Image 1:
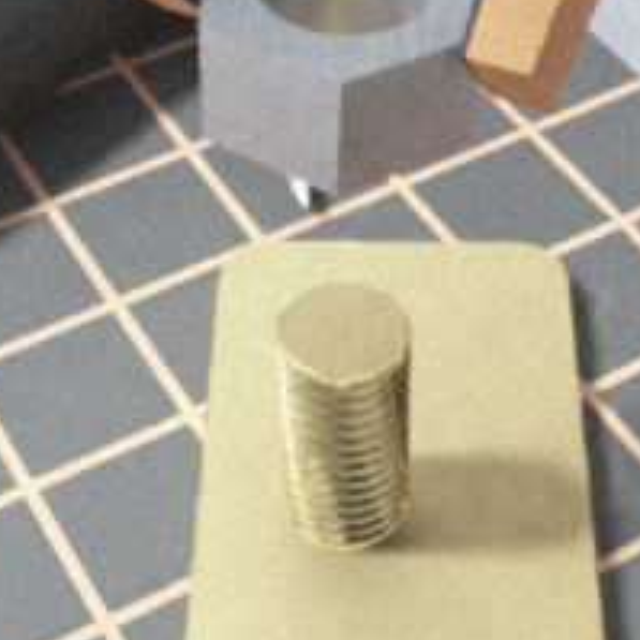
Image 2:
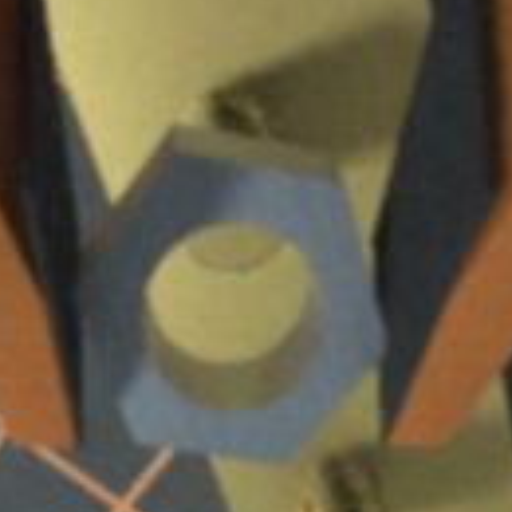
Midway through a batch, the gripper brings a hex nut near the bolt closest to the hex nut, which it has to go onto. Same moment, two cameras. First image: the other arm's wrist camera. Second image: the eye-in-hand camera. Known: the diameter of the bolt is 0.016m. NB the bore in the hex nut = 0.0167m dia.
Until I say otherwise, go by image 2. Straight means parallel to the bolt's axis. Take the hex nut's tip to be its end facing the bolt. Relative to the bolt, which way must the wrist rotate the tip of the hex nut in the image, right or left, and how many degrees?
Right, 3 degrees
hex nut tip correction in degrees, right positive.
3
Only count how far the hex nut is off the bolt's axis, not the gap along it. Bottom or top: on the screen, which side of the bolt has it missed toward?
top
